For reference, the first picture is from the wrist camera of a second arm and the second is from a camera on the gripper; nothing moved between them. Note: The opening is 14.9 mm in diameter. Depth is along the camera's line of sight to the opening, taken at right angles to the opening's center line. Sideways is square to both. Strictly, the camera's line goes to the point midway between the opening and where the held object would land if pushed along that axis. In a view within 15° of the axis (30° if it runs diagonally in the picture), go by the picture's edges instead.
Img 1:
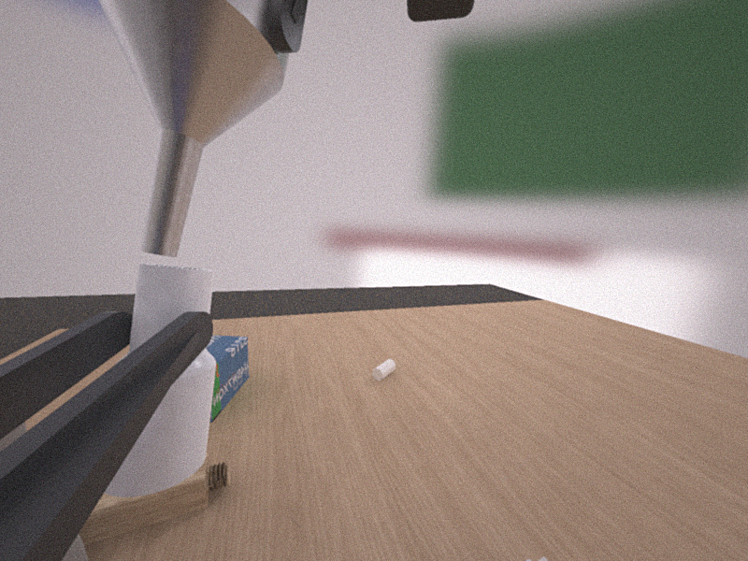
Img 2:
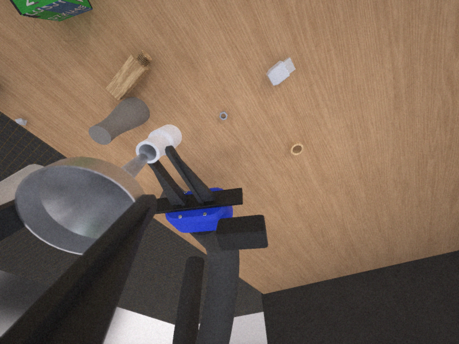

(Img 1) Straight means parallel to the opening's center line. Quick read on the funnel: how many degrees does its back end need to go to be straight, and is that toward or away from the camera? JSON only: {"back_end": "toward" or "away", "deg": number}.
{"back_end": "away", "deg": 4}
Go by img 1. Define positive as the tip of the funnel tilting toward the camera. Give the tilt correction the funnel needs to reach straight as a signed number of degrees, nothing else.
4
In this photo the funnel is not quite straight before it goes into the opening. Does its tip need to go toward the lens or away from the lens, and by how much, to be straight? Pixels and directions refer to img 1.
Toward the lens, 4°
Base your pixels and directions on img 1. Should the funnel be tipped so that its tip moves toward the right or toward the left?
Its tip should move toward the right.
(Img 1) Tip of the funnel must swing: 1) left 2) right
2
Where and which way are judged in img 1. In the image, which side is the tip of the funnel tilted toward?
Left
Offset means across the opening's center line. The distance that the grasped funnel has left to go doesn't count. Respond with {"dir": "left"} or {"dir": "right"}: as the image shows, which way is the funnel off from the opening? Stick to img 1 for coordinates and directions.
{"dir": "left"}
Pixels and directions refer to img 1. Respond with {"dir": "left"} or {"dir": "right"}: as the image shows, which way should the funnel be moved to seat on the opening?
{"dir": "right"}
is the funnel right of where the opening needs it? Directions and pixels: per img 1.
no
